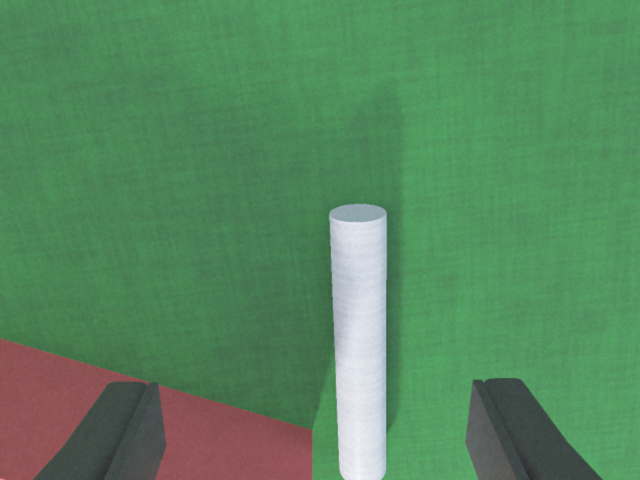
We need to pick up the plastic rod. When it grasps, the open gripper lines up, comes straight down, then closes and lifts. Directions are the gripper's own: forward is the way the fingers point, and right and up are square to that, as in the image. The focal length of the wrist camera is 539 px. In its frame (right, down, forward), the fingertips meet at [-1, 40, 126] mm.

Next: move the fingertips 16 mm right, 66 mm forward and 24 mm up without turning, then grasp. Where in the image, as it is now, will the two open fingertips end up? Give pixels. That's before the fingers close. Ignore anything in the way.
[256, 220] and [471, 219]

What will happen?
It's held firmly, and lifts cleanly.
